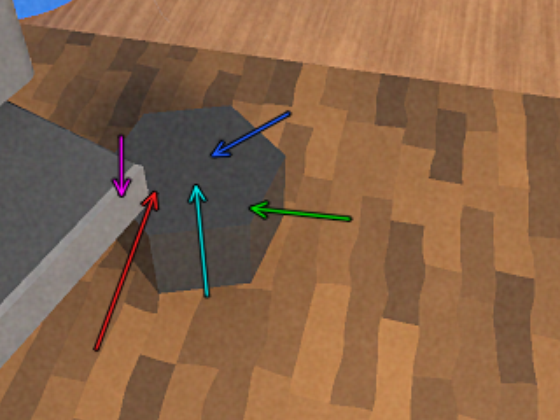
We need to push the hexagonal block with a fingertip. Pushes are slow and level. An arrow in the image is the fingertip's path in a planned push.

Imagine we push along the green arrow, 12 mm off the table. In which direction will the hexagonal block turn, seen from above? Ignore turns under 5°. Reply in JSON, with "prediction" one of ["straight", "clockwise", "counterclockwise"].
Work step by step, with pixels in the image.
The push goes from (349, 219) to (252, 208).
In the image, it goes mostly left.
The center of mass is at (196, 196). Projected to the push's height, it's at (196, 202).
The push's line passes through the center of mass.
Pushing left, through the center of mass, slides it with almost no turn.
Answer: {"prediction": "straight"}
